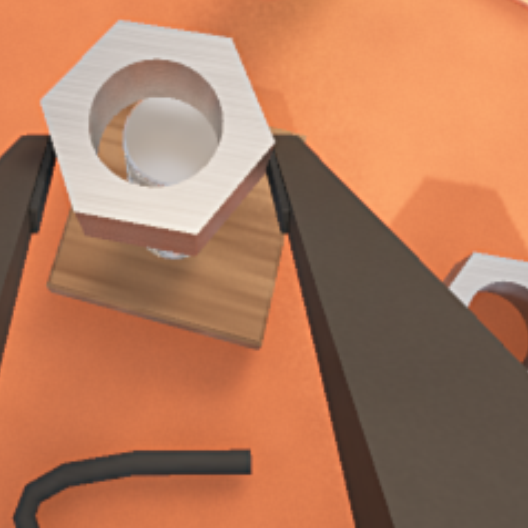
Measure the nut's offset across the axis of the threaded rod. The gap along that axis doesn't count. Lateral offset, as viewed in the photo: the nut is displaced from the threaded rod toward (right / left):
Left
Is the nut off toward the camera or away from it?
toward
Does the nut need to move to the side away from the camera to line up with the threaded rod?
Yes
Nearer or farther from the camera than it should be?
nearer
